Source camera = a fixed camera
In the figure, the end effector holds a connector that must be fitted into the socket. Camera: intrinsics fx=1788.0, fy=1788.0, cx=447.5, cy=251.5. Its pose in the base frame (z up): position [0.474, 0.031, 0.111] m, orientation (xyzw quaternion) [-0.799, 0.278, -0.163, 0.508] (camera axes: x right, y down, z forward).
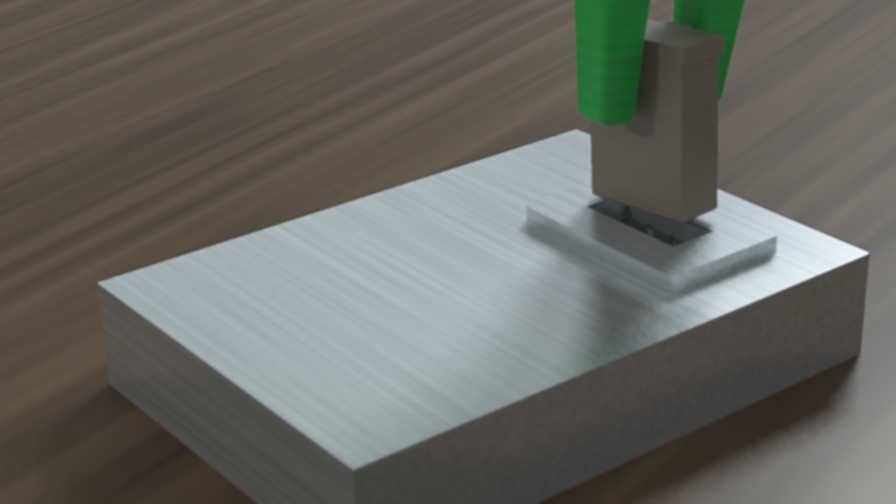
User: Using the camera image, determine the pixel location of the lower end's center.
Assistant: (653, 202)

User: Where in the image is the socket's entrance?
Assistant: (649, 218)

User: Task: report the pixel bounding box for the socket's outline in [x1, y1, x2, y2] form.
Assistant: [586, 192, 714, 246]

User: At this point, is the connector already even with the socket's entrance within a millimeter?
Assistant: yes

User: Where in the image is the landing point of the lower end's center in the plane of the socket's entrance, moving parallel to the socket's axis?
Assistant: (653, 208)

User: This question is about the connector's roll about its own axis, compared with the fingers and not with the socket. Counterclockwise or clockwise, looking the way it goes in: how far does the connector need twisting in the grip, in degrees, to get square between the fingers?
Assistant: clockwise, 1.6 degrees

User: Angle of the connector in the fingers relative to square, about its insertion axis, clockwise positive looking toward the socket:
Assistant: -1.6°

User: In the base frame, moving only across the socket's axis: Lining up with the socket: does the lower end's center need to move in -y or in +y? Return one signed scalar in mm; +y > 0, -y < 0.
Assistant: -1.8

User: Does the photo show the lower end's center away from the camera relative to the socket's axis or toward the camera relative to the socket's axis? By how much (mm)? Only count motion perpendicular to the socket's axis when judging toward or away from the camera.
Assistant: 3.0 mm away

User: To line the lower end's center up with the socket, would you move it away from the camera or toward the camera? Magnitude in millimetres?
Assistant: 3.0 mm toward

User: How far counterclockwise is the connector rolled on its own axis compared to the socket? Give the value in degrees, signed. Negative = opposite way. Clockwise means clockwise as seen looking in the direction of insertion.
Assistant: 3.7

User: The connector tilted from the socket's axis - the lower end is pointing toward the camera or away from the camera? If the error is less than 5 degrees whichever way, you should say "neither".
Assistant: neither

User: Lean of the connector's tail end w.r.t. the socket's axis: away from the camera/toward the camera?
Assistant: away

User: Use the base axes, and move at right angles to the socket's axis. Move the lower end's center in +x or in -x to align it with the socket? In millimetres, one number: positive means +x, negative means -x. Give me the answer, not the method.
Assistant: -2.5

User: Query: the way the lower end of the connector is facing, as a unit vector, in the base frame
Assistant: [-0.01, -0.06, -1.00]

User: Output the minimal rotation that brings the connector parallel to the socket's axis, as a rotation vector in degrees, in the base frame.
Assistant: [4, -1, 0]
